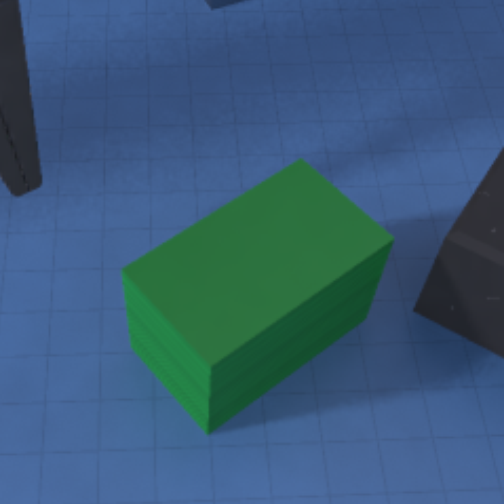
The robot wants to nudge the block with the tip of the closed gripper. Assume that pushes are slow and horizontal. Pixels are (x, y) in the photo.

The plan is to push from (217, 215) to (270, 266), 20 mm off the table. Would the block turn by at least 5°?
Yes.
